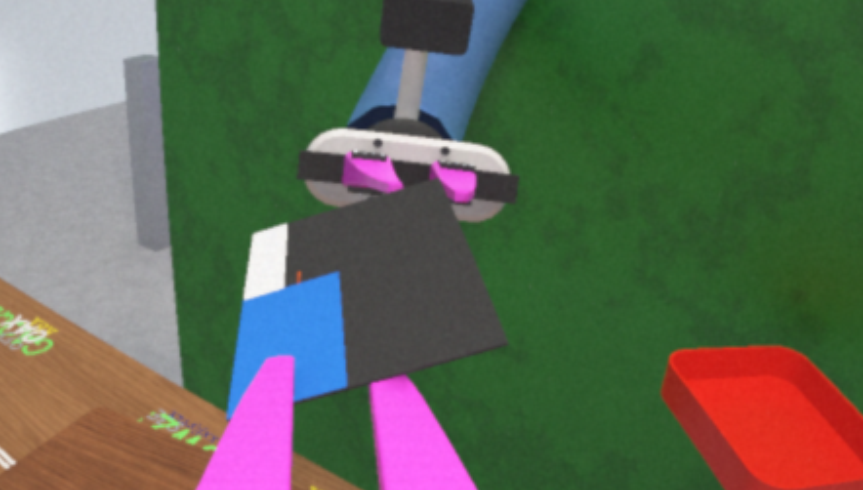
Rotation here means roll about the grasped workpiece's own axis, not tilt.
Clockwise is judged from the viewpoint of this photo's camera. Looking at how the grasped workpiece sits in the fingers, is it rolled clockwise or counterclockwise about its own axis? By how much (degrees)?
Counterclockwise, 19 deg
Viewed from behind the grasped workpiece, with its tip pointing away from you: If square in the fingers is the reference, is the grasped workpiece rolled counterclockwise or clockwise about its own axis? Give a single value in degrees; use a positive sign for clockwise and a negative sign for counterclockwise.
-19
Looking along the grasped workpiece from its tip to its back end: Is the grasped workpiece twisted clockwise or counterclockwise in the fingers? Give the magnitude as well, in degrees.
Clockwise, 19 deg
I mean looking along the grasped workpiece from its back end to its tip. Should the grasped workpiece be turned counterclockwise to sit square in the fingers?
No
